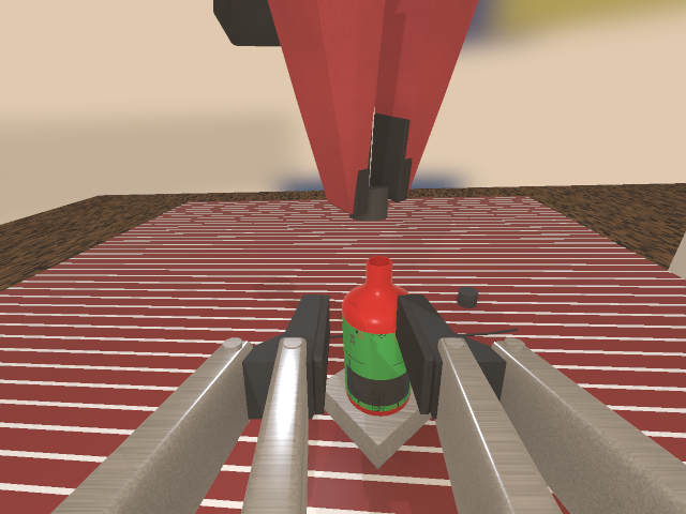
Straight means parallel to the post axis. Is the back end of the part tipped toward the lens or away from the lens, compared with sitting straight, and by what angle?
Away from the lens, 7°

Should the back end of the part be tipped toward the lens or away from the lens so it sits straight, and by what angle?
Toward the lens, 7°

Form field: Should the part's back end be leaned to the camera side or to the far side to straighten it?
The back end should be leaned 7° to the camera side.

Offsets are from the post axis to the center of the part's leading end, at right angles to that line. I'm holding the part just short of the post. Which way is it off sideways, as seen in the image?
Left.

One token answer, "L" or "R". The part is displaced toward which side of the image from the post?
L

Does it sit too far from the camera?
Yes.

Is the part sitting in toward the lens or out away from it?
out
